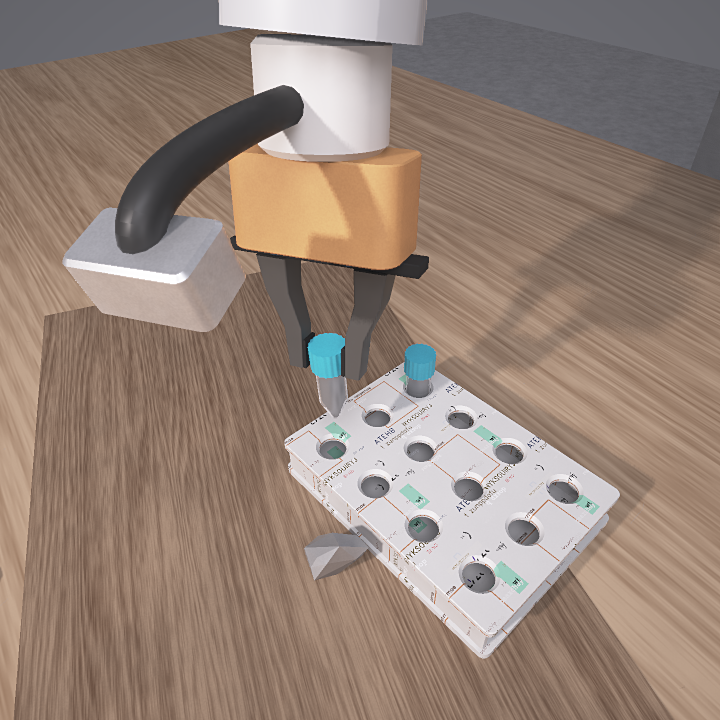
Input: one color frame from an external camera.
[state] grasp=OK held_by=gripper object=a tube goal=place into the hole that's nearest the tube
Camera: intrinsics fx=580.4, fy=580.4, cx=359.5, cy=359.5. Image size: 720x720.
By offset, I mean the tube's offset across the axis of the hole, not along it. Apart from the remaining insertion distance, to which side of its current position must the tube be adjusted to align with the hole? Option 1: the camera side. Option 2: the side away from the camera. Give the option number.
2
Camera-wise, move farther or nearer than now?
Farther
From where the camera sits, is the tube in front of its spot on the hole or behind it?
in front
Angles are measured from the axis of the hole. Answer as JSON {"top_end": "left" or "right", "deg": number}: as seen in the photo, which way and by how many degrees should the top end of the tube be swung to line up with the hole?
{"top_end": "right", "deg": 2}
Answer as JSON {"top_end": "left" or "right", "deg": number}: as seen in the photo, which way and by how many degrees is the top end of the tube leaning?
{"top_end": "left", "deg": 2}
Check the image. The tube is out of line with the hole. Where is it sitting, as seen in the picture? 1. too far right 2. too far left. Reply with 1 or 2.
1
